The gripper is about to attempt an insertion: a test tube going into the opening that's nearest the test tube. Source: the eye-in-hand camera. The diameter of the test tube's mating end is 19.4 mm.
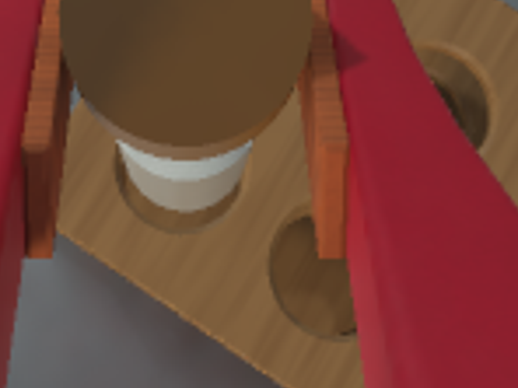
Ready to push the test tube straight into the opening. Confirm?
Yes. It's lined up and straight, so push it straight in.
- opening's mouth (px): (182, 162)
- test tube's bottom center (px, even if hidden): (185, 146)
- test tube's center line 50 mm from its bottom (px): (185, 108)
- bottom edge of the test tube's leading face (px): (185, 204)
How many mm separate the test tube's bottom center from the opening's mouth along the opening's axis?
Unclear when looking along the axis: about 15 to 48 mm. A look from the side would settle it.
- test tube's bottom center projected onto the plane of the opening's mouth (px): (185, 168)
